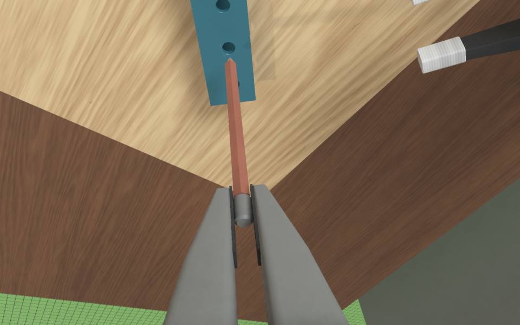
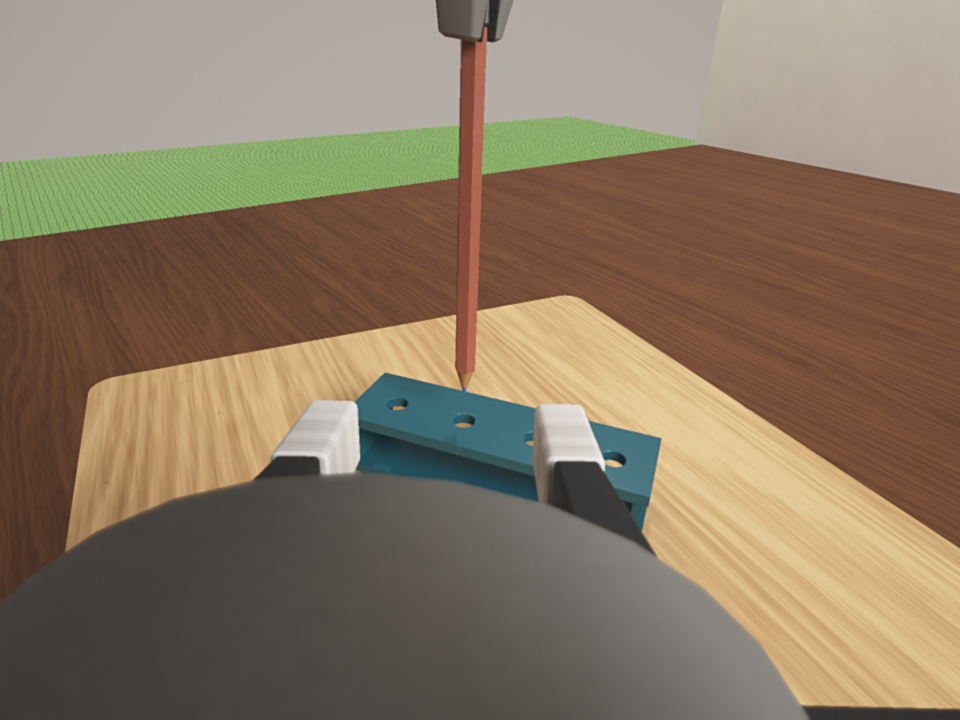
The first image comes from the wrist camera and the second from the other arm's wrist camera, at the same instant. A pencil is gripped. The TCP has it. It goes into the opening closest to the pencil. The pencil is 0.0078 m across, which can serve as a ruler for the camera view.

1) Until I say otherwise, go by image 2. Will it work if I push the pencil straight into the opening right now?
Yes. It's lined up and straight, so guide it straight in.
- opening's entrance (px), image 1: [228, 48]
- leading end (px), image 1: [229, 57]
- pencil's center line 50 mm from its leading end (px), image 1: [233, 103]
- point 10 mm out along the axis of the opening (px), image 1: [229, 55]
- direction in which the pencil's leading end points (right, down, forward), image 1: [-0.10, -0.70, 0.71]
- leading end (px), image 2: [464, 392]
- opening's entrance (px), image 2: [463, 420]
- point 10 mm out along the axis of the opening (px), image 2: [464, 398]
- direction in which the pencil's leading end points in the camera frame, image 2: [-0.03, 0.88, 0.47]
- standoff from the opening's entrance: 13 mm
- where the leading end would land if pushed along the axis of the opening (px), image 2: [463, 420]
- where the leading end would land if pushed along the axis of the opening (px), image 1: [228, 48]
